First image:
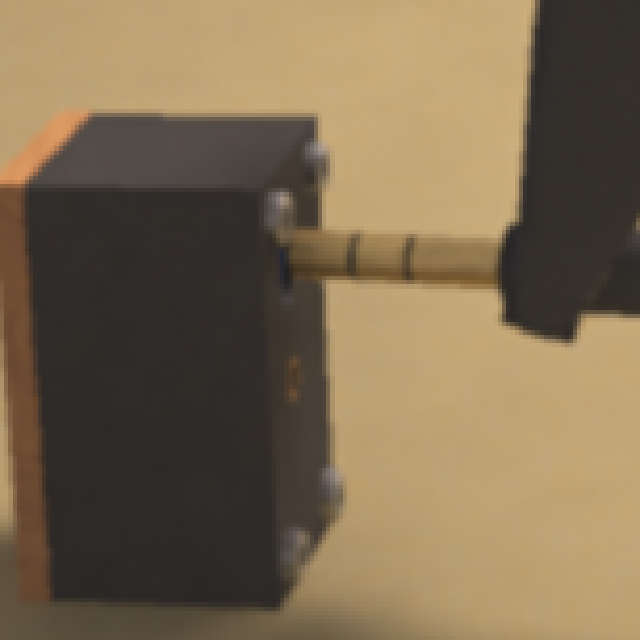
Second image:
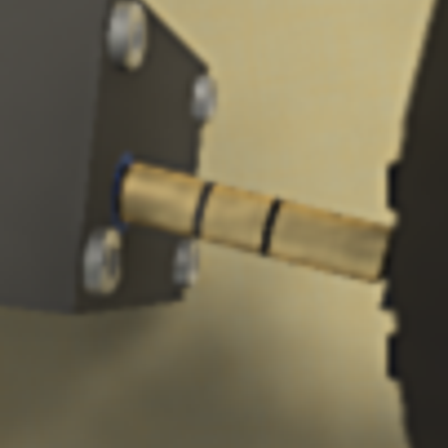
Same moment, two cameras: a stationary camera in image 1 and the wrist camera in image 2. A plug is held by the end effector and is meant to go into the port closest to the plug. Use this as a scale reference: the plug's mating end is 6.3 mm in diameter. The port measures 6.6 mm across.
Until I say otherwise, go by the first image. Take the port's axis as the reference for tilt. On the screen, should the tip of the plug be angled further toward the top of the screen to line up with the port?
No

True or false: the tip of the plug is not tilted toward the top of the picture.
False

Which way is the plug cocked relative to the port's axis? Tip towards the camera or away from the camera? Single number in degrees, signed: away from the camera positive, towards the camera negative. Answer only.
8

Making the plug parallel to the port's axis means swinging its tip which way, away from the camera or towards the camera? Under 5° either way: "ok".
Towards
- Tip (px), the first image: (290, 253)
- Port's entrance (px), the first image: (287, 271)
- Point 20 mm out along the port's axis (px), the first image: (439, 274)
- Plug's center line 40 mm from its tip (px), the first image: (586, 269)
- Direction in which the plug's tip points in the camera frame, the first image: [-0.93, -0.07, 0.36]
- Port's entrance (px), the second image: (123, 193)
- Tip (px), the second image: (122, 190)
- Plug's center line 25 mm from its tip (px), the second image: (346, 246)
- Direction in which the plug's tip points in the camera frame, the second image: [-0.95, -0.25, 0.19]
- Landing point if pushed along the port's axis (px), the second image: (118, 189)
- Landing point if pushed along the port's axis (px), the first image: (287, 253)
